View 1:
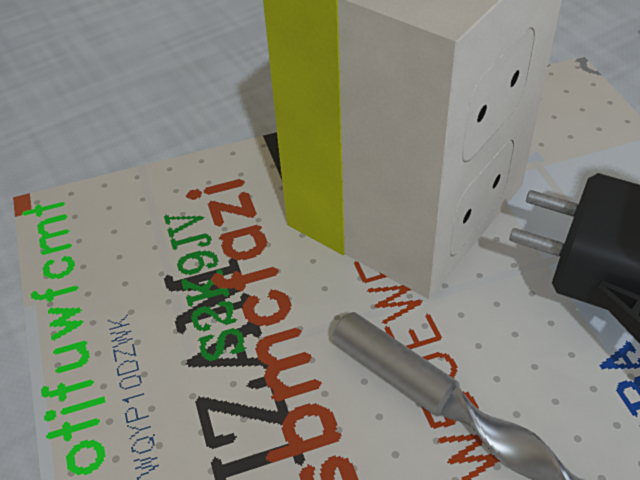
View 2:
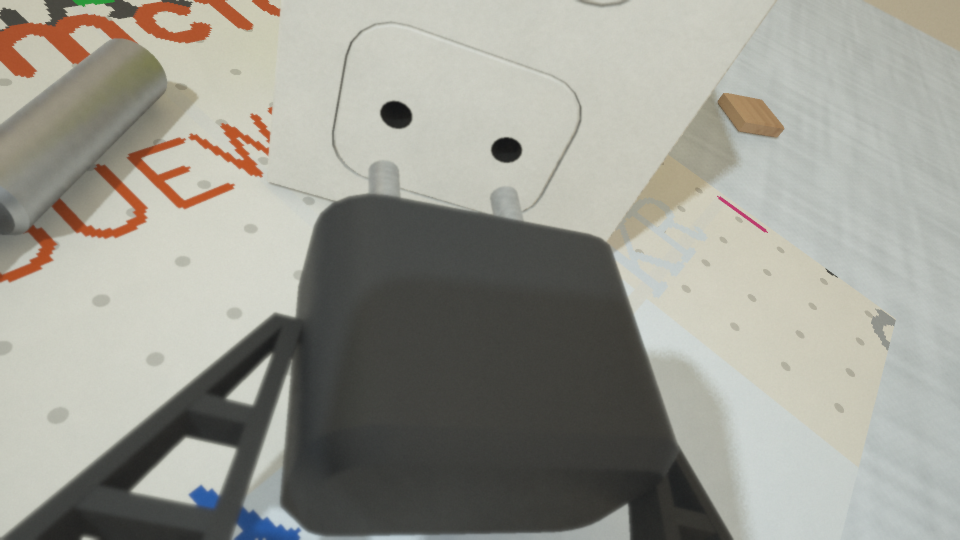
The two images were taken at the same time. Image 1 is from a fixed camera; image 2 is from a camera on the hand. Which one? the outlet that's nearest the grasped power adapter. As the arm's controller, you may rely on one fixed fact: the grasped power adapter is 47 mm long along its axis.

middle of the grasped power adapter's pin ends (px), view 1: [519, 214]
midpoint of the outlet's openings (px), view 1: [482, 198]
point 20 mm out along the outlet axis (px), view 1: [538, 224]
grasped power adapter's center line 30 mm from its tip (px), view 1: [615, 243]
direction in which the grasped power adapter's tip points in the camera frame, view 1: [-0.90, -0.31, 0.30]
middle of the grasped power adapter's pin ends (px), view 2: [445, 182]
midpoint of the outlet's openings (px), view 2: [452, 133]
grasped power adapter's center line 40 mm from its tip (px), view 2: [477, 437]
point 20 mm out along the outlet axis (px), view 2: [438, 214]
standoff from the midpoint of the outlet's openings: 13 mm
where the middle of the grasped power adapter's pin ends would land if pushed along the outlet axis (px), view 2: [454, 132]
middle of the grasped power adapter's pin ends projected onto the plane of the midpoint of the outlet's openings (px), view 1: [482, 197]

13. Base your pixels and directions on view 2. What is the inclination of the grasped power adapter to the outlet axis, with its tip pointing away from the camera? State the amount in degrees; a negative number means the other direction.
-2.7

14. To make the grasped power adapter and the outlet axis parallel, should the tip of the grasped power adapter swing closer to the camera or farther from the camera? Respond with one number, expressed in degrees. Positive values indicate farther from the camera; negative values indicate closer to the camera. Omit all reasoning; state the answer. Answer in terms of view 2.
2.7

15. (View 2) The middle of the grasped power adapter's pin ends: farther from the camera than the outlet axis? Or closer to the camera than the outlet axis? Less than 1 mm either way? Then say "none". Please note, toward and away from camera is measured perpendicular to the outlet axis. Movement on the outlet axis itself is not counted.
none

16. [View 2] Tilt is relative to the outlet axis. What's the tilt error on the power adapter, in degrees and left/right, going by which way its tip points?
11.4° left

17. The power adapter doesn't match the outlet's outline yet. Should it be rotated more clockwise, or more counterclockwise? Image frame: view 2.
It should be rotated more counterclockwise.

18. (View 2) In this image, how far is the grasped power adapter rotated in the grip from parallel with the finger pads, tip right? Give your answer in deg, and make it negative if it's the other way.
-11.7
